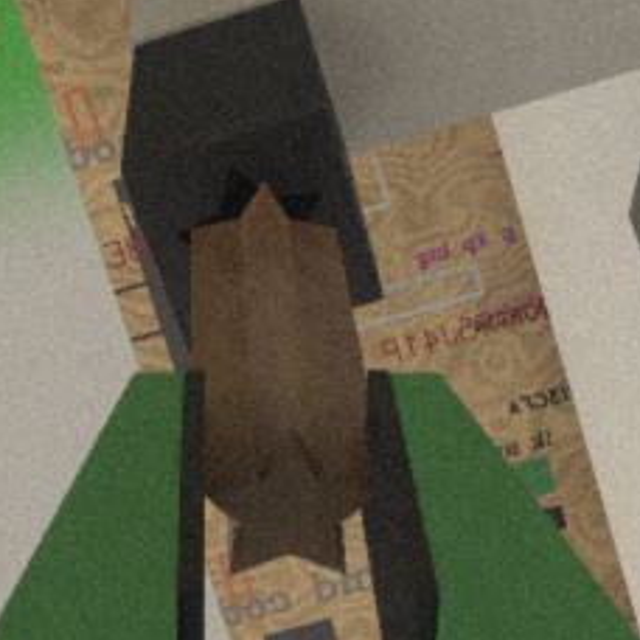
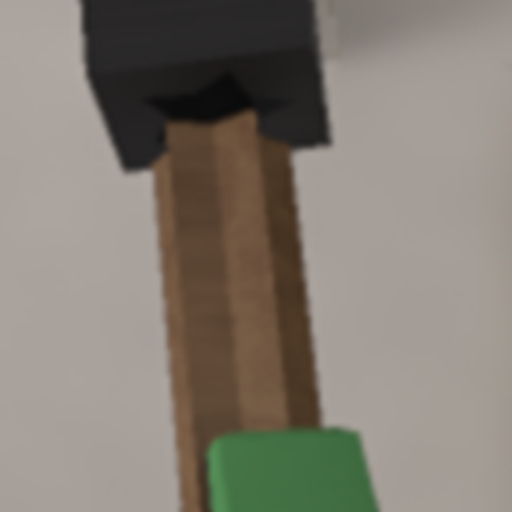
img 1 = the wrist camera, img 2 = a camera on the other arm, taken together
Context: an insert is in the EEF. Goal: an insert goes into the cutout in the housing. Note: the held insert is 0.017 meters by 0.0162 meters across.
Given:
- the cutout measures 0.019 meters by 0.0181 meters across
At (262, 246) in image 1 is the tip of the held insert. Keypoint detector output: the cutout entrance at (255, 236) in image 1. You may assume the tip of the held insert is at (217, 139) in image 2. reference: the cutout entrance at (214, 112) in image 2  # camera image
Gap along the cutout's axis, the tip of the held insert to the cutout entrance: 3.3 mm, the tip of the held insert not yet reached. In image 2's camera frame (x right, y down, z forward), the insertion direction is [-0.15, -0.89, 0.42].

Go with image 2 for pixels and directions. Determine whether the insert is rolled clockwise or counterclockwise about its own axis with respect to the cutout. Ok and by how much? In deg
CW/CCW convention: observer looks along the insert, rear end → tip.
clockwise, 18°
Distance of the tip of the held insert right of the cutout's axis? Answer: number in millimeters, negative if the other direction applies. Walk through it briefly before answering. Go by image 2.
Tip at (217, 139), cutout at (214, 112)
Gap along the axis ≈ 3.3 mm
Pushed straight in, it lands at (215, 115)
Its miss has a component of 0.5 px right
Scale that way ≈ 8.32 px/mm
Offset = 0.5 / 8.32 = 0.1 mm
Final answer: 0.1
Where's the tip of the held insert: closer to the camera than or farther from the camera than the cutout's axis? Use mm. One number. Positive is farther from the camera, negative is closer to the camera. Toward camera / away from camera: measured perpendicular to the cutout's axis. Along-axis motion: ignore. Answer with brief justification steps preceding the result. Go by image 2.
Image 2: tip at (217, 139), cutout at (214, 112)
Image 1: tip at (262, 246), cutout at (255, 236)
Let g be the gap along the axis, d the offset away from image 2's camera, and s the offset to the right in image 2
s ≈ 0.1 mm
In image 2 it looks 3.3 mm out along the axis: 0.88 g + 0.48 d = 3.3
In image 1 it looks 0.8 mm across the axis (right is positive): 0.99 d - 0.13 s = 0.8
Solving: g = 3.3 mm, d = 0.8 mm
Final answer: 0.8
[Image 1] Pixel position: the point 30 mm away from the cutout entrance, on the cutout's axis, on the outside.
(266, 364)
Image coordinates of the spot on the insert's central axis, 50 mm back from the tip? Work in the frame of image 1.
(288, 501)
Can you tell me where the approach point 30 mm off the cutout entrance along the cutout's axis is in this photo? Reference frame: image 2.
(237, 338)
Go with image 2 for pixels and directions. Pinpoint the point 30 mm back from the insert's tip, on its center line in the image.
(240, 367)
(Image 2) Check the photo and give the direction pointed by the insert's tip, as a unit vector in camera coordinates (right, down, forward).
[-0.15, -0.89, 0.42]
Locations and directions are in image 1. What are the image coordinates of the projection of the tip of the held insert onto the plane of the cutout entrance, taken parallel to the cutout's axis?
(261, 234)
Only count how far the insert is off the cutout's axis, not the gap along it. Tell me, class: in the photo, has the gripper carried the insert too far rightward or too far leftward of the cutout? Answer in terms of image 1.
It has carried it too far rightward.
